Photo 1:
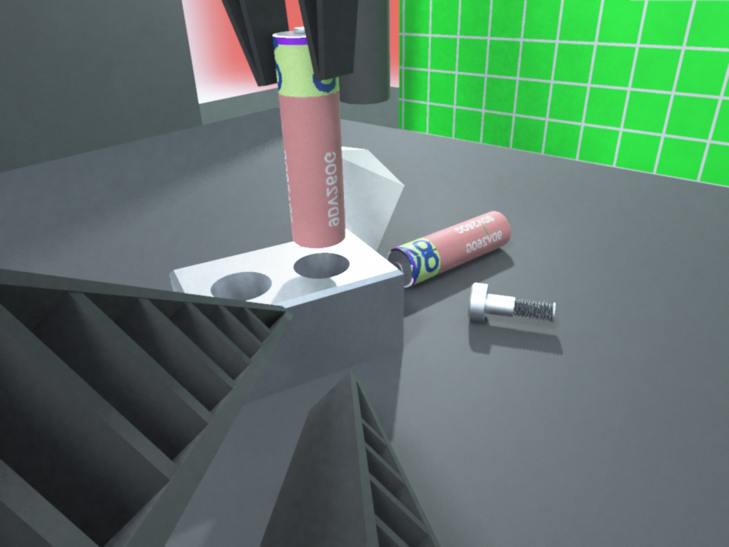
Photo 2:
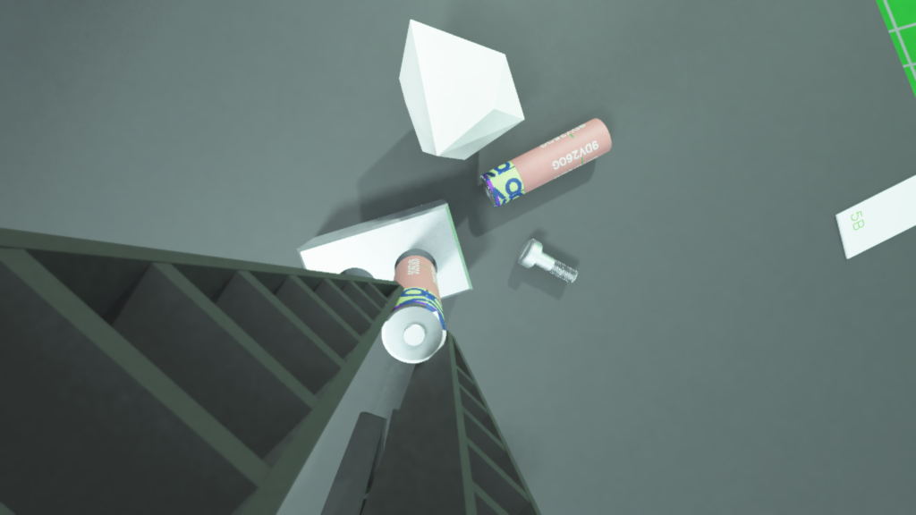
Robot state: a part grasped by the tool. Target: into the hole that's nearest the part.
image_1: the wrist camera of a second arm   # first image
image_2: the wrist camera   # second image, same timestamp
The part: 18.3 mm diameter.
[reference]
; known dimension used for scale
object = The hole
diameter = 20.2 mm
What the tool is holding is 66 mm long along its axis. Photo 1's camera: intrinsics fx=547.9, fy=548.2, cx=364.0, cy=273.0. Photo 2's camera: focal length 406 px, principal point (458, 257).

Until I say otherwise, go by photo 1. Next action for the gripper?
It's lined up and straight, so guide it straight in.
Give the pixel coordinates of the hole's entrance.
(321, 264)
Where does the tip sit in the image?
(319, 237)
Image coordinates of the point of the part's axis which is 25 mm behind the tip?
(314, 167)
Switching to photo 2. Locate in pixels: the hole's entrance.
(415, 269)
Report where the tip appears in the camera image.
(415, 275)
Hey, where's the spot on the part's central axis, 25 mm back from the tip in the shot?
(415, 292)
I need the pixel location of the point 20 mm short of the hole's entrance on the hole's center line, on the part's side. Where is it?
(415, 281)
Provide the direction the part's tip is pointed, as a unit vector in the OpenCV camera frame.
[-0.10, -0.21, 0.97]
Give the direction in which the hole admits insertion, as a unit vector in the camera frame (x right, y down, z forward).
[-0.10, -0.21, 0.97]
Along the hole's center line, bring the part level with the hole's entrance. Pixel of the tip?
(415, 269)
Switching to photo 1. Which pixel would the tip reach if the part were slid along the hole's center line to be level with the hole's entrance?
(321, 264)
